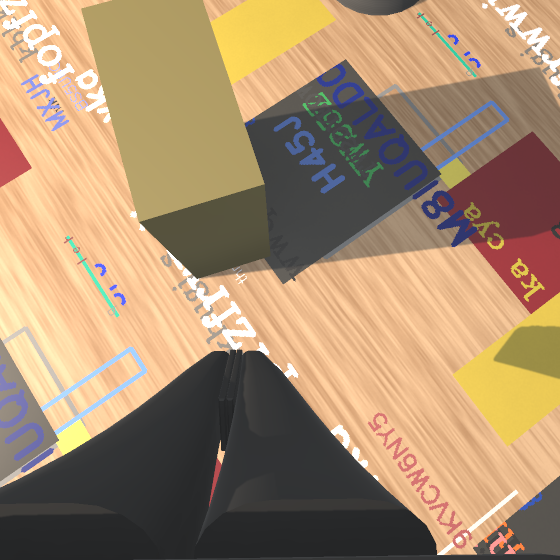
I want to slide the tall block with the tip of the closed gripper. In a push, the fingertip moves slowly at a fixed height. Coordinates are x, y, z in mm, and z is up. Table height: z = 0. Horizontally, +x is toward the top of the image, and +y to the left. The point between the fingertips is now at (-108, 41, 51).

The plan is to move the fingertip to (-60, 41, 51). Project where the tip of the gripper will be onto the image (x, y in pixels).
(238, 182)

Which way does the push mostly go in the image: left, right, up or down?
up

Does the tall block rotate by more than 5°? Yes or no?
Yes

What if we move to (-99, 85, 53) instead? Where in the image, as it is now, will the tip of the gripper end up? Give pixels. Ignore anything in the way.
(49, 332)

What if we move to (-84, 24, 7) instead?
(297, 297)

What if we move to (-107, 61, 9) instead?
(189, 362)

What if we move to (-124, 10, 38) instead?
(359, 432)

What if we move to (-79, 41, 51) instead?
(239, 251)

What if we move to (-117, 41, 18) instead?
(247, 396)
